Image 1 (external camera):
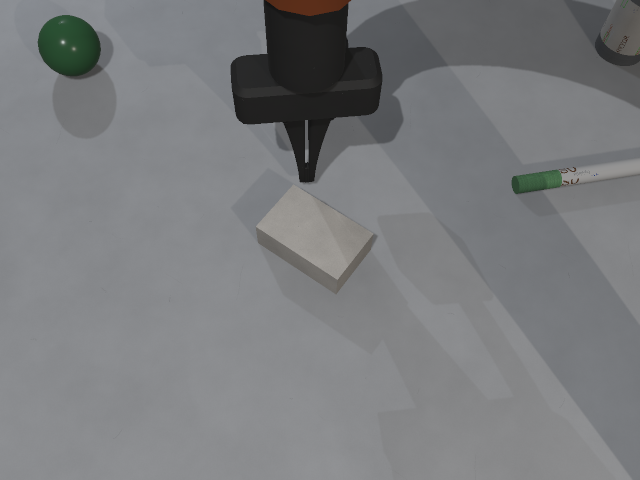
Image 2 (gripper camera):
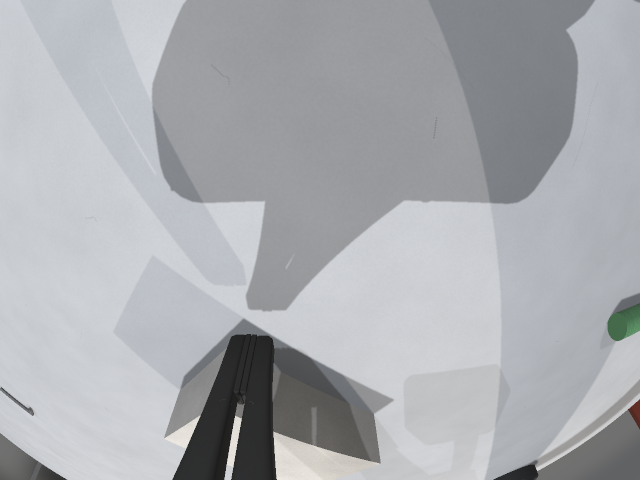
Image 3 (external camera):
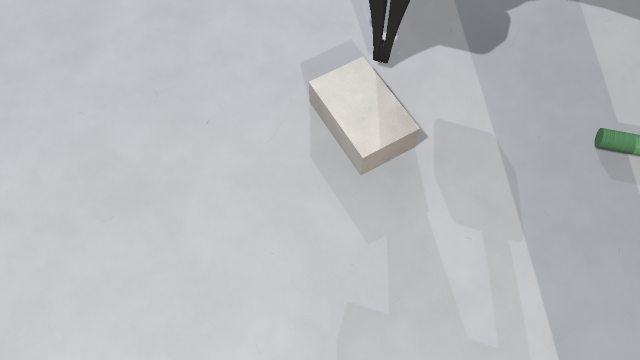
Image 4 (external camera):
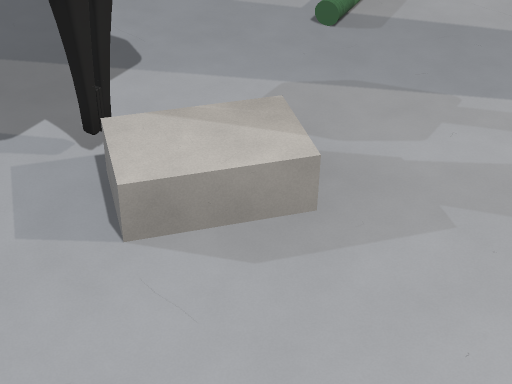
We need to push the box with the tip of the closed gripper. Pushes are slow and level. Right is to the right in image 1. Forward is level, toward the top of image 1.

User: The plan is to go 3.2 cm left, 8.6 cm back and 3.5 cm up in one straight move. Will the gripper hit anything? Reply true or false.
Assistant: true
